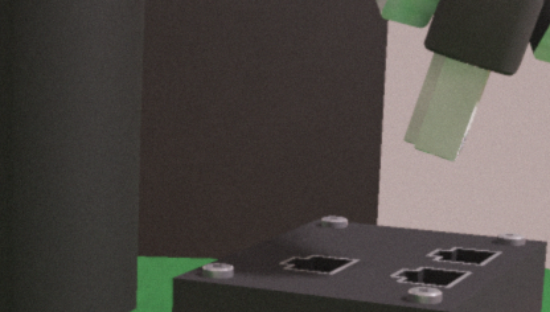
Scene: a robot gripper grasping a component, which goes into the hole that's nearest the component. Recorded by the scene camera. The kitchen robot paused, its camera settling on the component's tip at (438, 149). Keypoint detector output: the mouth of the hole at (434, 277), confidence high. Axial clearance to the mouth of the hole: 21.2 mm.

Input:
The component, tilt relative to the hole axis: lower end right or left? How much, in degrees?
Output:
Left, 16°
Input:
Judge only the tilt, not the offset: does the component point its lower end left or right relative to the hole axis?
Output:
Left
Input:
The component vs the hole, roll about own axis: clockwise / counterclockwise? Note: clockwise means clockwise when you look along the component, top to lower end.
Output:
Counterclockwise
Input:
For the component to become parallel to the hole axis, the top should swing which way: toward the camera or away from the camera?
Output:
Away
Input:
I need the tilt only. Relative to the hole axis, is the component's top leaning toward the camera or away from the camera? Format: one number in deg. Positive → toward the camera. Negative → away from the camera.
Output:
4
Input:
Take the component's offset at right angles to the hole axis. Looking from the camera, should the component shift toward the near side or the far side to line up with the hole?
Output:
Far side
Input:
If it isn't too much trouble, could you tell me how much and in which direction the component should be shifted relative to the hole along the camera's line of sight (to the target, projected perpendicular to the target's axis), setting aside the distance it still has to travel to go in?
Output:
2.6 mm away from the camera
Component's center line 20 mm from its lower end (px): (482, 27)
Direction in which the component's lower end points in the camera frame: [-0.26, 0.90, 0.36]
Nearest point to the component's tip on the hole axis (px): (443, 148)
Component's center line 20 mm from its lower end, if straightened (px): (446, 20)
